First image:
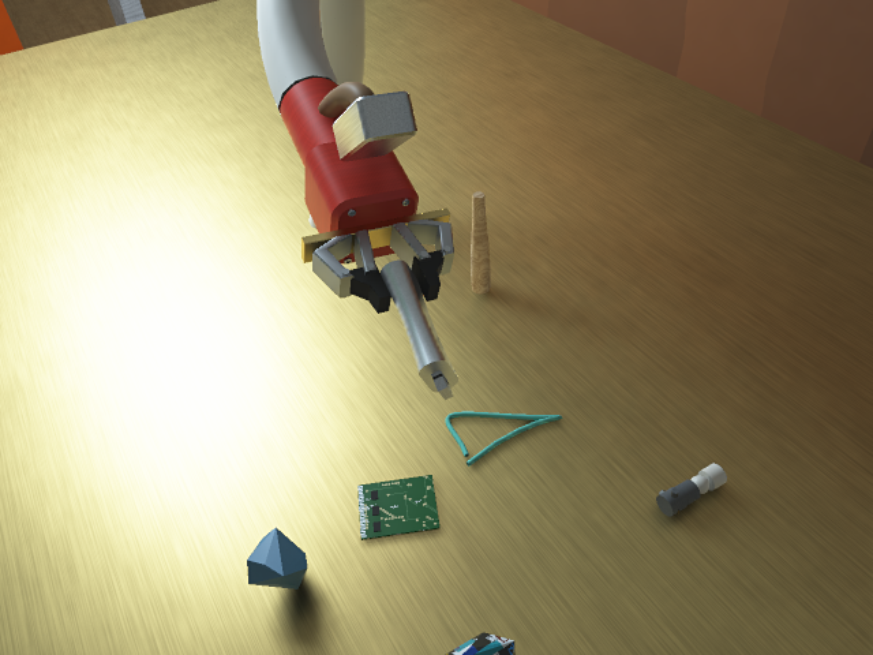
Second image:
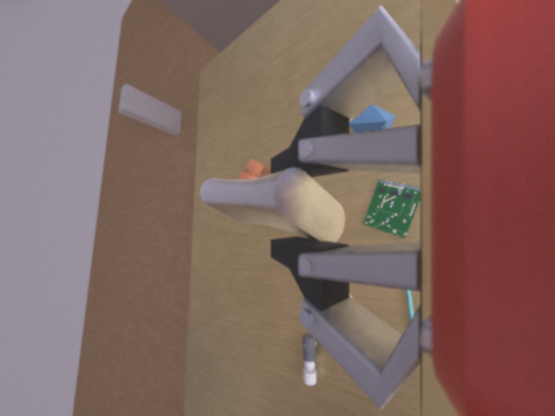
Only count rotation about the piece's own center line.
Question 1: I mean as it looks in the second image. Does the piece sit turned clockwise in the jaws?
Yes

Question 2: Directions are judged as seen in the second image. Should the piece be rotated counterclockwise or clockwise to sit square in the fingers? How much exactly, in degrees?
27° counterclockwise

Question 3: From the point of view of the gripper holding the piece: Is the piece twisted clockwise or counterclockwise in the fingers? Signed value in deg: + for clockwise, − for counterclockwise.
27

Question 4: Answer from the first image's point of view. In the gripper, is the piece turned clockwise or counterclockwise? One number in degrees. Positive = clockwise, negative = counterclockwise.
-27
